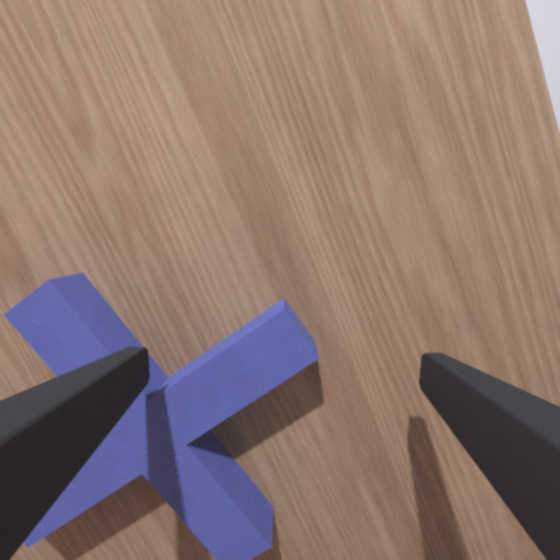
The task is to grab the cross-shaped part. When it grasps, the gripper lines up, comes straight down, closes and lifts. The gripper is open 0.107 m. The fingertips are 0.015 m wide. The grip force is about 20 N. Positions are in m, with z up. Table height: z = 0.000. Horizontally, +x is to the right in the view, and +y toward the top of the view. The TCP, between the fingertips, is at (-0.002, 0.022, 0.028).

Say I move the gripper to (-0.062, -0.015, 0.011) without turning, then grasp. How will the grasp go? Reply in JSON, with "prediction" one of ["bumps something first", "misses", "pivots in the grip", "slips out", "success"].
{"prediction": "success"}

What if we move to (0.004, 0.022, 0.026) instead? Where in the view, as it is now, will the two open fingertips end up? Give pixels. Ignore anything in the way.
(164, 362) and (432, 367)

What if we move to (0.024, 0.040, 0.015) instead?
(219, 311) and (471, 315)
